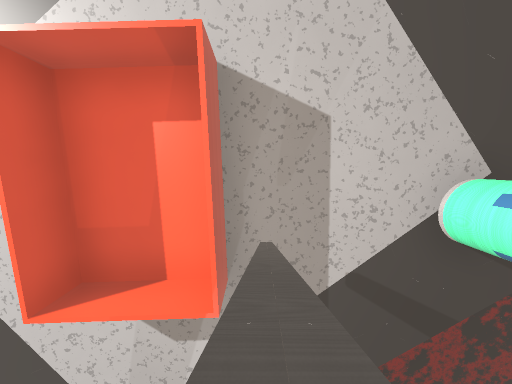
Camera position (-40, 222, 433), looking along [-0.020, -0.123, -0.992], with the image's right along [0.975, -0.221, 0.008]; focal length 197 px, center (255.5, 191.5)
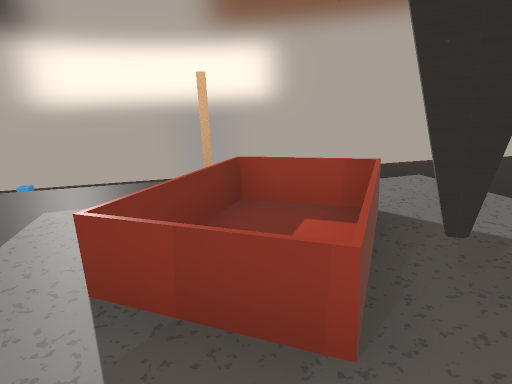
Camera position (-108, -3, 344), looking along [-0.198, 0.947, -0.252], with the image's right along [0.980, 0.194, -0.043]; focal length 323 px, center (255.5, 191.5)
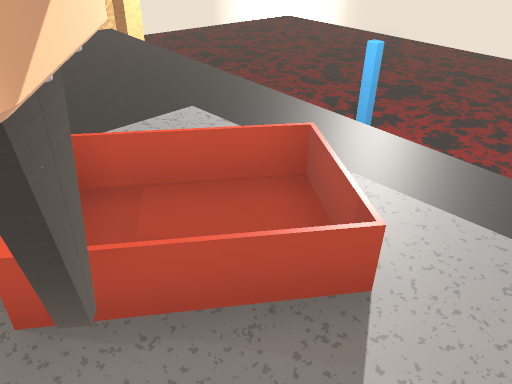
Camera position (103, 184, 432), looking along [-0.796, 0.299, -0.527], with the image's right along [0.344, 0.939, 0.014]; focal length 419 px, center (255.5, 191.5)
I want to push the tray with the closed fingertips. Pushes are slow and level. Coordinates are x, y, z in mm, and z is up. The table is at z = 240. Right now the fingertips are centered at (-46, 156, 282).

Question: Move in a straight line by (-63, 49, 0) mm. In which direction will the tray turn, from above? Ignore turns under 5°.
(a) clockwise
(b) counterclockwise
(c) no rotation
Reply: c

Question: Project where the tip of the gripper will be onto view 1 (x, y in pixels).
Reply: (172, 207)

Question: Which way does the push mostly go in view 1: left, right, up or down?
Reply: left

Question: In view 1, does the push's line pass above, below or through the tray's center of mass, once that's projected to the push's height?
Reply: Through it

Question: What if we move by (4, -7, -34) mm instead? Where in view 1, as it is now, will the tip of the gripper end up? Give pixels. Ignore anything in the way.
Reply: (269, 240)

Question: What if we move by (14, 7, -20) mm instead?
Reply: (278, 230)

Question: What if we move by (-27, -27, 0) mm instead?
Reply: (240, 287)

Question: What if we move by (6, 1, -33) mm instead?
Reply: (269, 233)

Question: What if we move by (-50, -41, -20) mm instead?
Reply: (221, 293)

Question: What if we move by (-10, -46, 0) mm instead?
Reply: (266, 304)
